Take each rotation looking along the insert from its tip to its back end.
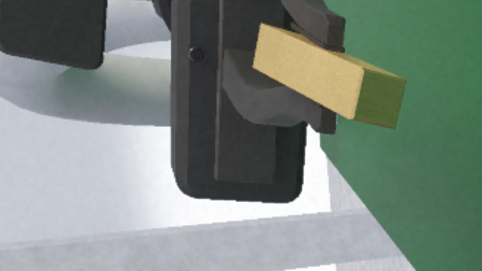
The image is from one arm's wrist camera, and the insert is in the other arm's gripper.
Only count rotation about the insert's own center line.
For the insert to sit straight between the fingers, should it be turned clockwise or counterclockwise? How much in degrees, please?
Counterclockwise, 7.7°

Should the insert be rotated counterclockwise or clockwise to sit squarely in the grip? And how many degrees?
Counterclockwise, 7.7°
